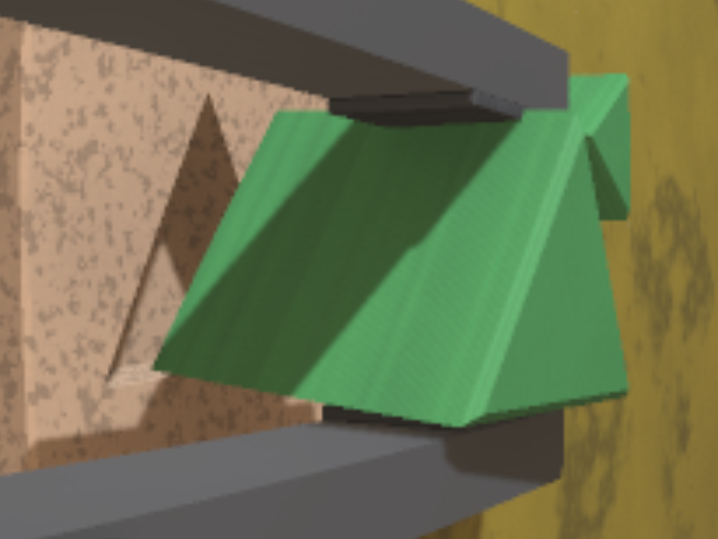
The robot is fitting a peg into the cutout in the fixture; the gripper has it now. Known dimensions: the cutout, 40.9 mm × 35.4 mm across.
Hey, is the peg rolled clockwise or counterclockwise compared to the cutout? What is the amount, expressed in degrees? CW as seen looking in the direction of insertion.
3 degrees clockwise

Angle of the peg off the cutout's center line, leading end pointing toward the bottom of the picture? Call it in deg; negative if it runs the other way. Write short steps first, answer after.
Leading end at (256, 278)
30 mm back along its center line: (460, 300)
If it were straight, that would be at (477, 283)
The difference has a component of 17.5 px toward the bottom of the picture
At about 9.12 px/mm, that's 17.5 / 9.12 = 1.9 mm
Its rear end leans asin(1.9 / 30) = 4° that way, so its leading end points toward the top of the picture
Answer: -4

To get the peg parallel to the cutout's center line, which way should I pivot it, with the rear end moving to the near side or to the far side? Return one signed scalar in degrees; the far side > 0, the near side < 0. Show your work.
If it were straight, the peg would be seen about 55° from end-on
It's seen about 47° from end-on
Its rear end leans 55 - 47 = 8° to the near side, so its leading end points to the far side
Answer: 8

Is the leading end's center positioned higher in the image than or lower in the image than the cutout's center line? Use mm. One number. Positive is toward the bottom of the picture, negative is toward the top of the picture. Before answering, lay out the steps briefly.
Leading end at (256, 278), cutout at (209, 277)
Gap along the axis ≈ 7.4 mm
Pushed straight in, it lands at (209, 277)
Its miss has a component of 0.3 px toward the bottom of the picture
Scale that way ≈ 7.92 px/mm
Offset = 0.3 / 7.92 = 0.0 mm
Answer: 0.0
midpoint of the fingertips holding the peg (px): (500, 264)
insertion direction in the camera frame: [-0.91, 0.00, 0.41]
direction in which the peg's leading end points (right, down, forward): [-0.85, -0.06, 0.52]
